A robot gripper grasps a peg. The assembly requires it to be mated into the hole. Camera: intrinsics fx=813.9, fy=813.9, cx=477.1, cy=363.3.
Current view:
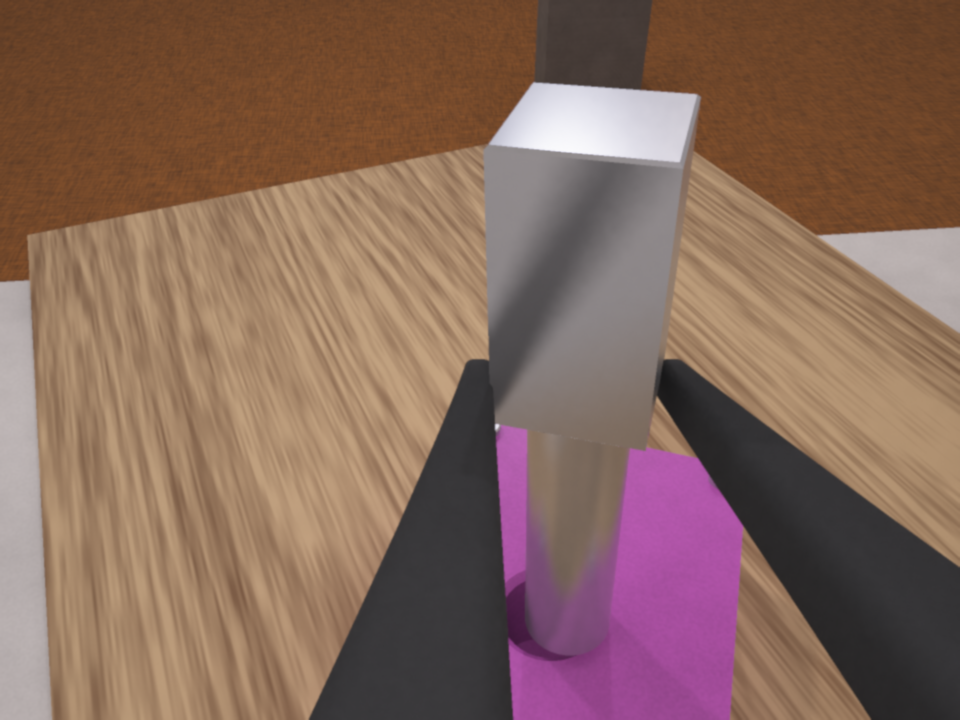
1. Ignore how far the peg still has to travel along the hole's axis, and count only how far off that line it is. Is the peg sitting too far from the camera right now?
No

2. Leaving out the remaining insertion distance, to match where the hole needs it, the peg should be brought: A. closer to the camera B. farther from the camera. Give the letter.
B

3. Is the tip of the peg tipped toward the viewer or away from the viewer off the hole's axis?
Toward

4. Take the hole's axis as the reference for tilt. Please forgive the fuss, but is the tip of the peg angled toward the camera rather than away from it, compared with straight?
Yes
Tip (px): [567, 617]
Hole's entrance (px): [547, 611]
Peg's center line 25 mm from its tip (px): [572, 535]
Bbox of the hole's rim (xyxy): [501, 573, 593, 653]
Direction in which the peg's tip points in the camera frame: [0.03, 0.79, 0.61]
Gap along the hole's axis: 2 mm
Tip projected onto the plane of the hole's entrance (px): [566, 622]
